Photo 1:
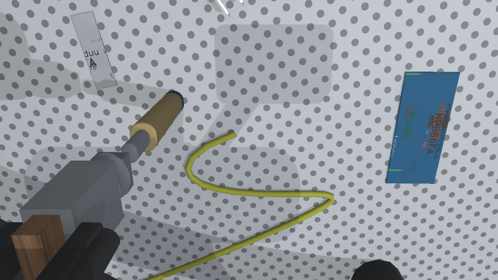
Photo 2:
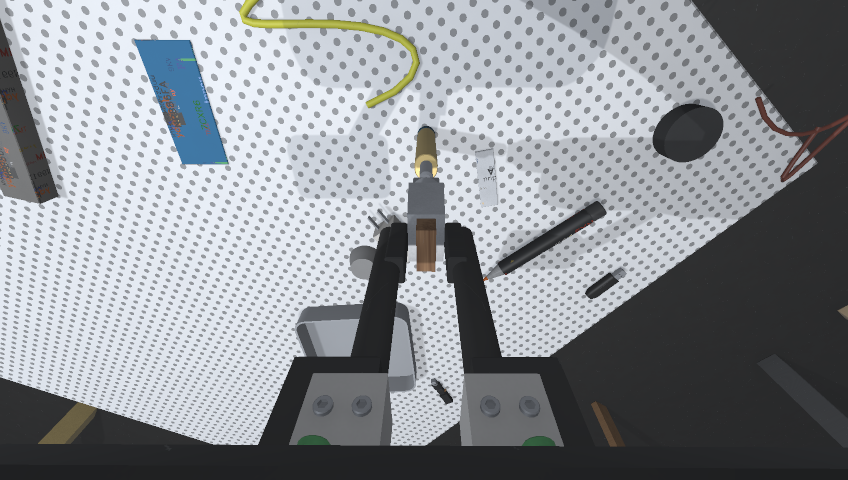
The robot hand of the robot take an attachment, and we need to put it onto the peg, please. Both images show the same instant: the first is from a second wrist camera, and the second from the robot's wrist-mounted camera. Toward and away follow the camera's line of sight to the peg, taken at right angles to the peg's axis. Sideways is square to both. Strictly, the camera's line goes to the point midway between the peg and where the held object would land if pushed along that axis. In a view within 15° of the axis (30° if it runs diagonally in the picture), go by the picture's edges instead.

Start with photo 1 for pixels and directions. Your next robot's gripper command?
It's lined up and straight, so guide it straight on.
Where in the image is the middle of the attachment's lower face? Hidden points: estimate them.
(116, 169)
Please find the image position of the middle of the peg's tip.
(128, 154)
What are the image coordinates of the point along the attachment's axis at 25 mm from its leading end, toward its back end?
(92, 196)
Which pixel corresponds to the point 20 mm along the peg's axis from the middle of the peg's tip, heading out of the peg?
(113, 171)
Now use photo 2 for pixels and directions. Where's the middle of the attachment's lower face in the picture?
(426, 191)
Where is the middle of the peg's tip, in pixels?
(426, 180)
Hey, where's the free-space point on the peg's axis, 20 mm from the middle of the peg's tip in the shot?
(426, 193)
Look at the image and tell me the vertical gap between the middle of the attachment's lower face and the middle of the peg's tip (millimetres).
17 mm
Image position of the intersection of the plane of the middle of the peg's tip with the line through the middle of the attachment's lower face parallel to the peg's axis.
(426, 180)
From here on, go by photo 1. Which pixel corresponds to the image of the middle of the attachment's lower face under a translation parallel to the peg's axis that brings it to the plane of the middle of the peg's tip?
(128, 154)
